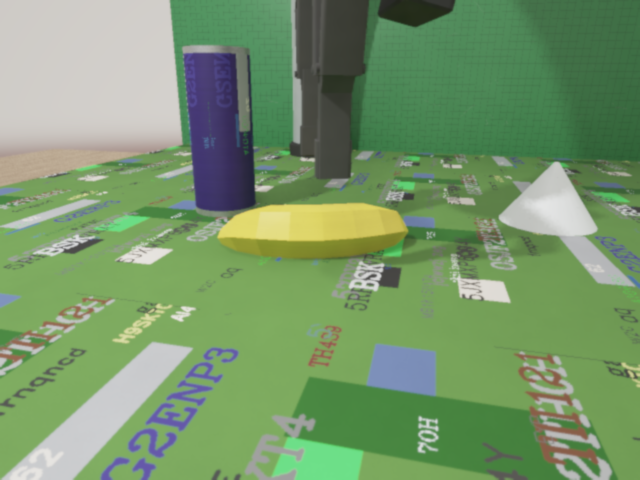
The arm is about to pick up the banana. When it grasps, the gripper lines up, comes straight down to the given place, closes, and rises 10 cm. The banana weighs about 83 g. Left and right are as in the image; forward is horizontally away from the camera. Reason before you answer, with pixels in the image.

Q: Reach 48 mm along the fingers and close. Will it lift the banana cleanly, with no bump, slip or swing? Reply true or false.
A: Open fingertips: (314, 221) and (329, 257)
Their height above the table: 11 mm
Way in: clear.
The fingers overlap it by 20 mm from their tips.
Width at the pads: 36 mm
Once gripped, the pads press on it head-on.
Weight: about 83 g
Center of mass: (318, 230), 6 mm horizontally from the middle of where it's gripped
The pads can hold that.
Answer: true
